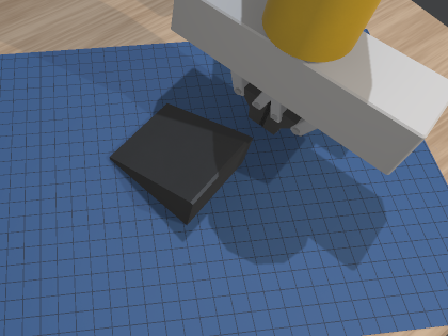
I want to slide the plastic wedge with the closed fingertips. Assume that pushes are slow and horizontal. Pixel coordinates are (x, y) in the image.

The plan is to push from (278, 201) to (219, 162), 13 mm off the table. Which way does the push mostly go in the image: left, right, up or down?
left

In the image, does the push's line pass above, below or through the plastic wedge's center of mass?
Above it

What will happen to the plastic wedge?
It slides, and turns counterclockwise by about 15° (seen from above).
